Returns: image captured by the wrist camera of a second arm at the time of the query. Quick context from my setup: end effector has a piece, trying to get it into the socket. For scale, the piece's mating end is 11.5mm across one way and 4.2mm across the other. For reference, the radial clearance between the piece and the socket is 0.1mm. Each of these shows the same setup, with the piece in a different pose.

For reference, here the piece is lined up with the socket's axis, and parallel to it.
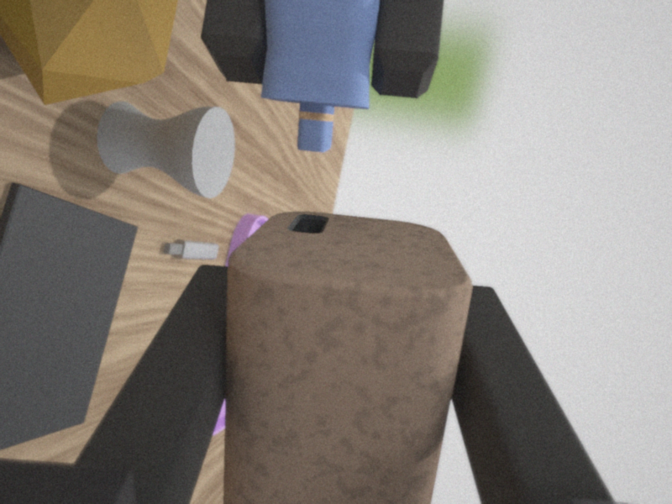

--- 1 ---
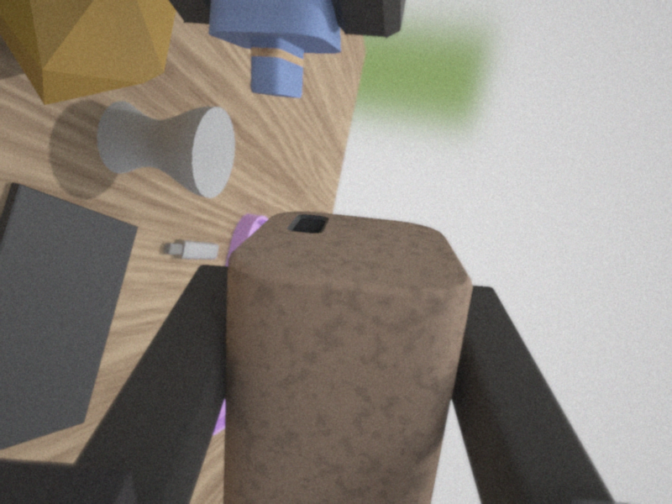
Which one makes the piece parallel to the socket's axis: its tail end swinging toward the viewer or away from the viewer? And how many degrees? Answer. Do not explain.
0°
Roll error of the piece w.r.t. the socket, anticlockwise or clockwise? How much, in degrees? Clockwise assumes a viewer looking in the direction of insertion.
8° clockwise
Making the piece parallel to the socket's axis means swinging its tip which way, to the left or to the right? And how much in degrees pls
1° left
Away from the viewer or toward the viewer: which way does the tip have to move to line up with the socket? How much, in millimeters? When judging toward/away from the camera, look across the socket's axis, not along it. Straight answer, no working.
3.9 mm away
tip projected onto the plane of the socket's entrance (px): (271, 226)

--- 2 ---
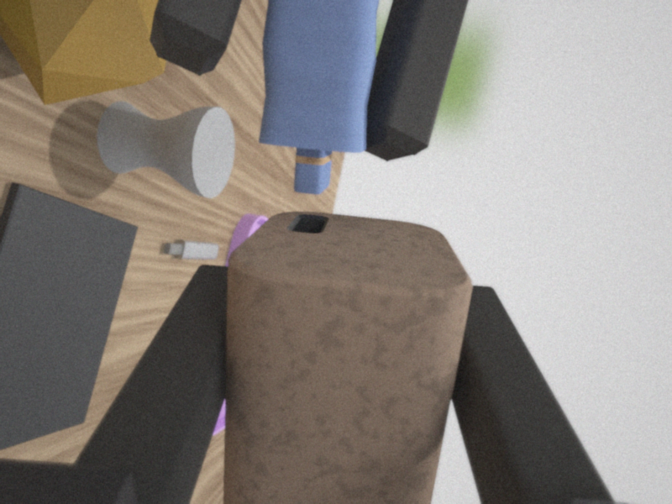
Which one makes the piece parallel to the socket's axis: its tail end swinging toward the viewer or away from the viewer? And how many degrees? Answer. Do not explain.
0°
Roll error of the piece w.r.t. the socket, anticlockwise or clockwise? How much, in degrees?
2° clockwise
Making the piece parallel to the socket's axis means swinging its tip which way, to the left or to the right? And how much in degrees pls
0°
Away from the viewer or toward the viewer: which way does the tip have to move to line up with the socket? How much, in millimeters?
0.1 mm toward
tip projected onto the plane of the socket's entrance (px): (309, 223)

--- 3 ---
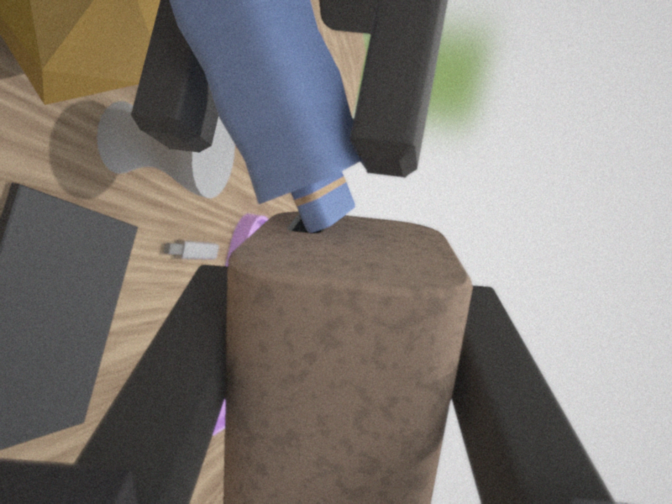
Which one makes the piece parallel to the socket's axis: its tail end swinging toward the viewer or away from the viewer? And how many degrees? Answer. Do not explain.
5° toward
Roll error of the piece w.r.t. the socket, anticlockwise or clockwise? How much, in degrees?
21° clockwise
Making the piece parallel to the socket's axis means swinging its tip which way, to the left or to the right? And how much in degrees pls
27° left
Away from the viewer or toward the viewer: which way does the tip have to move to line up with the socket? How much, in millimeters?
3.2 mm away
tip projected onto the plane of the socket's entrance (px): (332, 229)

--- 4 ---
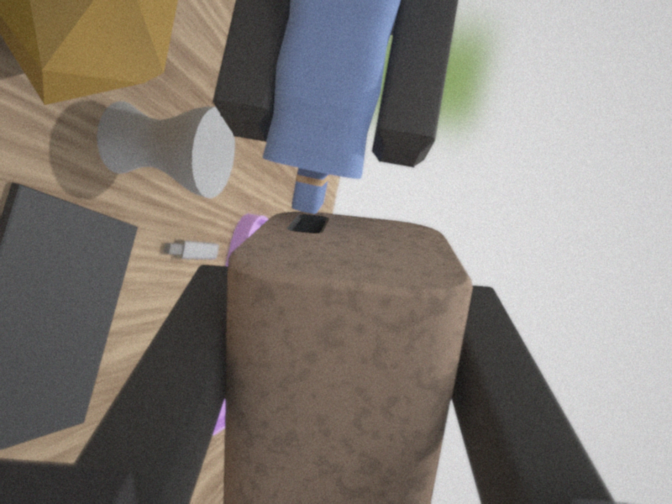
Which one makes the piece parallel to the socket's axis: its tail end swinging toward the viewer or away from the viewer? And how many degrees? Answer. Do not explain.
1° toward
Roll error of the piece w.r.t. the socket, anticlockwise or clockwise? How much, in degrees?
0°
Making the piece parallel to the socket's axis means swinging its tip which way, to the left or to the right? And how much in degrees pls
7° right
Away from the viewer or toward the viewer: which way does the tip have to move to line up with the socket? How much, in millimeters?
1.6 mm toward
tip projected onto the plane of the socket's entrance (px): (306, 220)

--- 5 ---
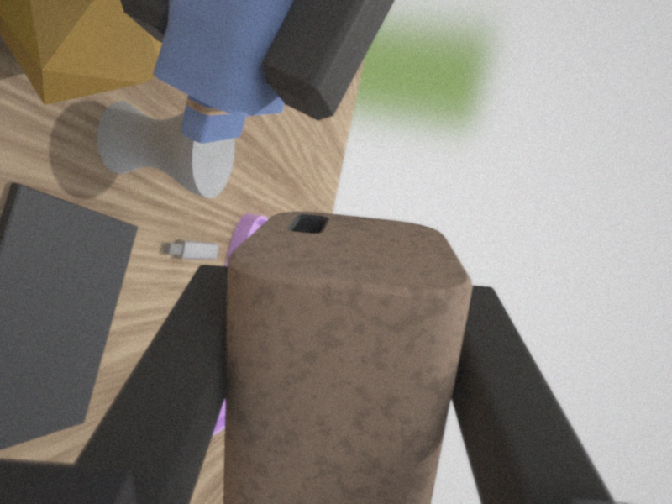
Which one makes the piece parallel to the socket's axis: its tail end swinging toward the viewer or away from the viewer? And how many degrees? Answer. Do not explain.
14° away
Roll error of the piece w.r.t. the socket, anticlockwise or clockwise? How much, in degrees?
15° clockwise
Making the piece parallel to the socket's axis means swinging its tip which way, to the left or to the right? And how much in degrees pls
14° right
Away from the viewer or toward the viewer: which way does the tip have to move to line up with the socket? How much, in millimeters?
3.1 mm toward
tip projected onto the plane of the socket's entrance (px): (211, 213)
